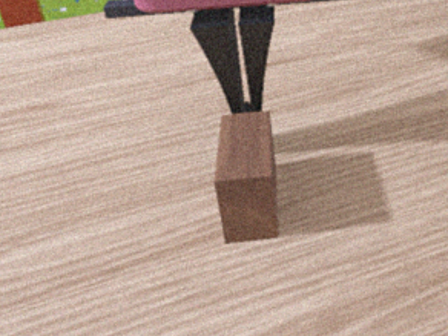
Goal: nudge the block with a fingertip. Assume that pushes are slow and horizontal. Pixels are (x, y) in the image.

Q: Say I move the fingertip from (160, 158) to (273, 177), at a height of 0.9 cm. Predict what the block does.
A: It slides, and turns clockwise by about 30° (seen from above).
